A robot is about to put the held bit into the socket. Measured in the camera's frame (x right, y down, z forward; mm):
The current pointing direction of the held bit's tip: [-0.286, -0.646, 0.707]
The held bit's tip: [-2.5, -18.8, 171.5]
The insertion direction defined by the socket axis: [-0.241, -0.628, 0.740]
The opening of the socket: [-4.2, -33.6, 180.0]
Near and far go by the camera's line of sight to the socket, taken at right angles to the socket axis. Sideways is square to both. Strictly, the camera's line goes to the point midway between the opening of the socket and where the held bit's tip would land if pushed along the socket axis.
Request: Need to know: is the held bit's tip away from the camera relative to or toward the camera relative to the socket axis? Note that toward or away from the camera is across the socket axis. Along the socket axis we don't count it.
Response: away
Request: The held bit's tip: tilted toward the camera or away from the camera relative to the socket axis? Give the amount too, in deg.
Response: 3° toward
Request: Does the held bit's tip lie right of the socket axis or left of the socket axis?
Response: left
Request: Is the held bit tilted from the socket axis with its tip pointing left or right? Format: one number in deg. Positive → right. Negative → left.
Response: -2
